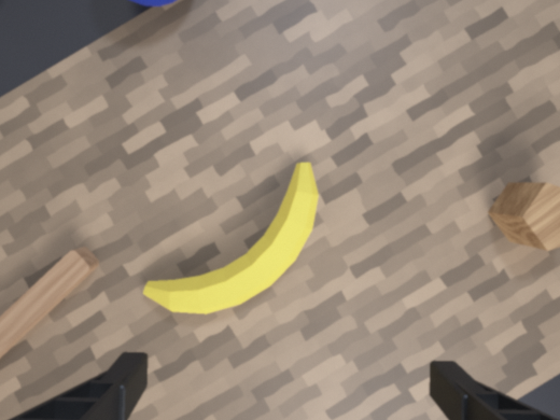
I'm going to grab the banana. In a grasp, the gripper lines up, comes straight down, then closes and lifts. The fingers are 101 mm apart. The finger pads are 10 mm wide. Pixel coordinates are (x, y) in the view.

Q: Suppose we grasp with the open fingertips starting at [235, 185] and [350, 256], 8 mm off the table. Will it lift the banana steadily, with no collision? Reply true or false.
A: true
